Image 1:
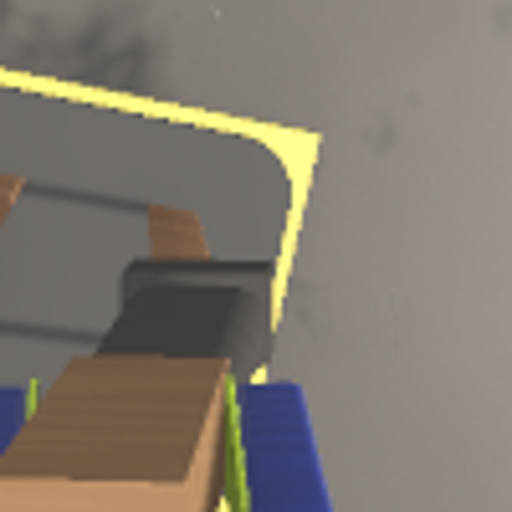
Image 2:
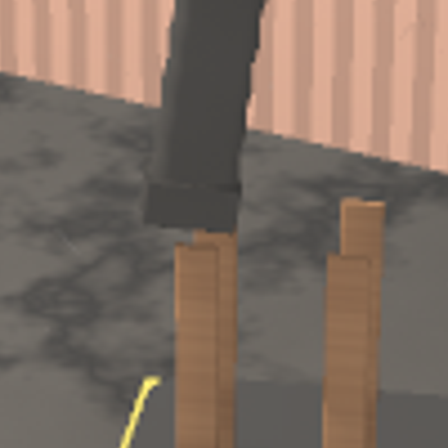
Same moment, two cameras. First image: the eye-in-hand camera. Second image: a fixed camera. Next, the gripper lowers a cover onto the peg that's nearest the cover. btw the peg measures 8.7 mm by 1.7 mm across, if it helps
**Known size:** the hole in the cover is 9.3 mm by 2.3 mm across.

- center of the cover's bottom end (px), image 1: (202, 304)
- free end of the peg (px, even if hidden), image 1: (185, 279)
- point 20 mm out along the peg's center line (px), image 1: (191, 309)
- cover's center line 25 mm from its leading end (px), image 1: (181, 349)
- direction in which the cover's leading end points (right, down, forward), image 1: [0.15, -0.21, 0.97]
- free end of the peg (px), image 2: (197, 246)
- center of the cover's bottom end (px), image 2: (186, 217)
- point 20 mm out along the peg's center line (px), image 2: (196, 155)
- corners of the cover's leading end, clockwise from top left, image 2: (138, 199), (231, 208), (235, 235), (140, 226)
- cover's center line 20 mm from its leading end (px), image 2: (200, 125)
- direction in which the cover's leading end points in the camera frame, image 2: [-0.11, 0.84, 0.53]
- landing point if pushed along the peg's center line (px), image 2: (186, 240)
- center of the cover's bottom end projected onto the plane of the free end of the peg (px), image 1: (200, 296)
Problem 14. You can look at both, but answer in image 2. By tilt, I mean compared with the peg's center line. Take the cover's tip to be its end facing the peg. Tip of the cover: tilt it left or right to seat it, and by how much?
Right by 8°
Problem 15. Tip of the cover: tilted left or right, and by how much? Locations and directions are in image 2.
Left by 8°
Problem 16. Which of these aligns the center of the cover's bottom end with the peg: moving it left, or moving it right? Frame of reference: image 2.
right
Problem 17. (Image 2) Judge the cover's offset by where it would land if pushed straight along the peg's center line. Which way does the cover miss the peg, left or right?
left
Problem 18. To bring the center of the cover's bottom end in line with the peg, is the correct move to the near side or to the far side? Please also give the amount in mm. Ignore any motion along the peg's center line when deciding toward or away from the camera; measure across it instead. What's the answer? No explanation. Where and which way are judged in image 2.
2.2 mm to the near side
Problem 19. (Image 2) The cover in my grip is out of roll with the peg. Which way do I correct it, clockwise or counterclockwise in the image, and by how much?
Clockwise, by 13°.
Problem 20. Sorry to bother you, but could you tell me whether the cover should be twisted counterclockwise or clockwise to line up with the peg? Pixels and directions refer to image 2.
Clockwise
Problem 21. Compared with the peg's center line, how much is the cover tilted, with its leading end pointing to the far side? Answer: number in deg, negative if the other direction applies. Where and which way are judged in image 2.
-1
